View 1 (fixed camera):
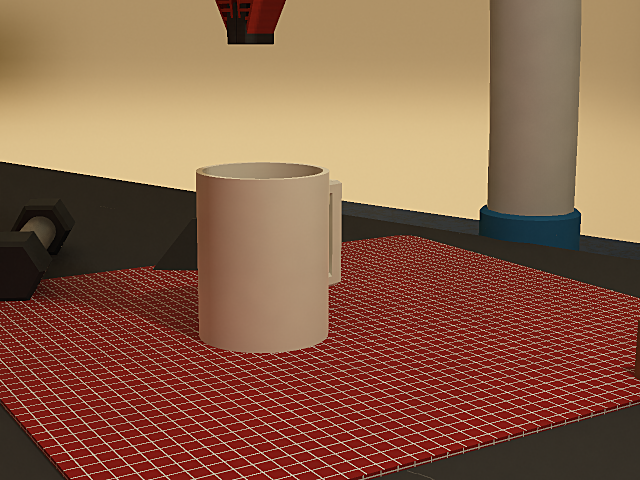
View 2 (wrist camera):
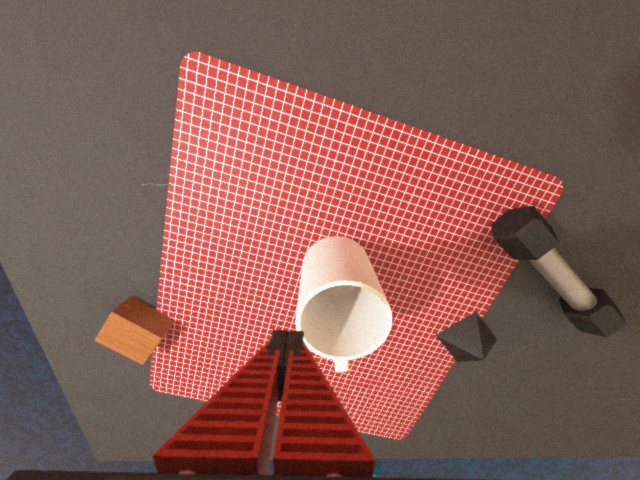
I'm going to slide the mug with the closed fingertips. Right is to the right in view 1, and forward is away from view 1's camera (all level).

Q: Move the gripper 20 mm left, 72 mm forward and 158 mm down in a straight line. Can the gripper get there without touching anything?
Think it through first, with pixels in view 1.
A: Path of the gripper's tip: (250, 44) to (228, 309)
Height above the table: 168 mm to 10 mm
After 79 mm, a finger hits the mug at (226, 177).
Answer: No.
